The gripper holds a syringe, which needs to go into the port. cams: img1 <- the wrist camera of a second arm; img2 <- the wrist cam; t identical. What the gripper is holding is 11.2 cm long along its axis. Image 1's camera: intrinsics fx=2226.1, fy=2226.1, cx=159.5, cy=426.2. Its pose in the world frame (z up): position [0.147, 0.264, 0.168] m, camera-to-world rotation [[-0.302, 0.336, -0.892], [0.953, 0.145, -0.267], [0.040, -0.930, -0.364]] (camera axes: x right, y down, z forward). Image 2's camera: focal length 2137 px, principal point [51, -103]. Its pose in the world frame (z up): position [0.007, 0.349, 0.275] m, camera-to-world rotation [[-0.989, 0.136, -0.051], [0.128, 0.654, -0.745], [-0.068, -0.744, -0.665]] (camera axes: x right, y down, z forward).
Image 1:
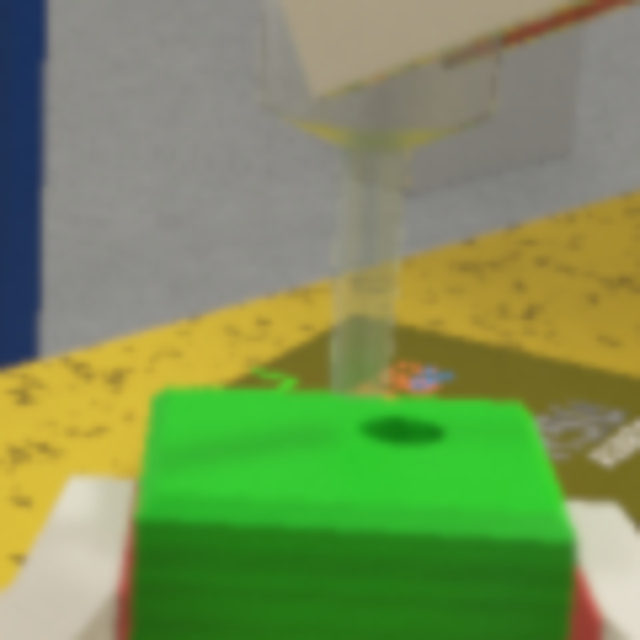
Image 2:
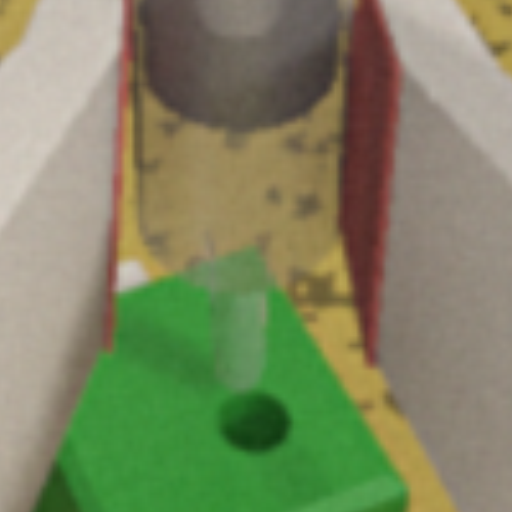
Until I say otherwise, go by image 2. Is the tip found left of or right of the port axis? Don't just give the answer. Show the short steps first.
Tip at [238, 372], port at [253, 421]
Gap along the axis ≈ 3.1 mm
Pushed straight in, it lands at [237, 391]
Its miss has a component of 17.7 px left
Scale that way ≈ 10.7 px/mm
Offset = 17.7 / 10.7 = 1.7 mm
So: Left
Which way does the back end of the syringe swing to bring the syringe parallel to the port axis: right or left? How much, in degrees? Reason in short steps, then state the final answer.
Tip at [238, 372]
30 mm back along its center line: [239, 154]
If it were straight, that would be at [248, 154]
The difference has a component of 9.5 px left
At about 11.88 px/mm, that's 9.5 / 11.88 = 0.8 mm
Its back end leans asin(0.8 / 30) = 2° that way, so its tip points right
So: Right, 2 degrees
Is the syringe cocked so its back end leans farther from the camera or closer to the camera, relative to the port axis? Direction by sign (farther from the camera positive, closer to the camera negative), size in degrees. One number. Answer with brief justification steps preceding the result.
If it were straight, the syringe would be seen about 37° from end-on
It's seen about 37° from end-on
Its back end leans 37 - 37 = 0°
So: 0
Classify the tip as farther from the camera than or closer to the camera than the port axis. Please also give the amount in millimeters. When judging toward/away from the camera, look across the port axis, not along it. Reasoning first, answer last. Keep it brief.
Image 2: tip at [238, 372], port at [253, 421]
Image 1: tip at [358, 391], port at [401, 430]
Let g be the gap along the axis, d the offset away from image 2's camera, and s the offset to the right in image 2
s ≈ -1.7 mm
In image 2 it looks 4.4 mm out along the axis: 0.58 g + 0.81 d + 0.01 s = 4.4
In image 1 it looks 2.8 mm out along the axis: 0.95 g + 0.13 d + 0.29 s = 2.8
Solving: g = 3.0 mm, d = 3.3 mm
So: Farther, 3.3 mm
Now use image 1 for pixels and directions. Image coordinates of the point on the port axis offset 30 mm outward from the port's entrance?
[432, 48]
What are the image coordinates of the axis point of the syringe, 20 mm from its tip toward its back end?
[374, 139]
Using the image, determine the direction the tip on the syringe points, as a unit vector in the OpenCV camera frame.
[-0.03, 0.94, 0.34]
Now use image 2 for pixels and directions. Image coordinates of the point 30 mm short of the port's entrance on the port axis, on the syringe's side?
[265, 208]
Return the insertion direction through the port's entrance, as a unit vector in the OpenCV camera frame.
[0.03, 0.76, 0.65]
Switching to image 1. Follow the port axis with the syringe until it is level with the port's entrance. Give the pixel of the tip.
[356, 428]
